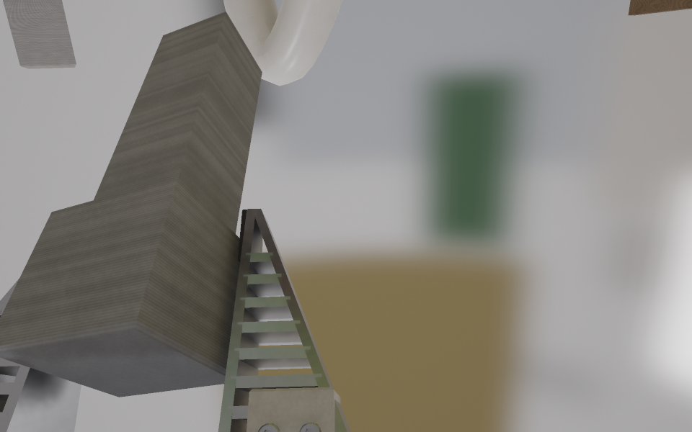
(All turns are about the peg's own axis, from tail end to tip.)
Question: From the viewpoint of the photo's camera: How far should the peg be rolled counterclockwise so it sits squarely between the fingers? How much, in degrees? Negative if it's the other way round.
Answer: -17
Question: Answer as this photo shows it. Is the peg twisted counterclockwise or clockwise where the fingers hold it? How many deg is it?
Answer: counterclockwise, 17°
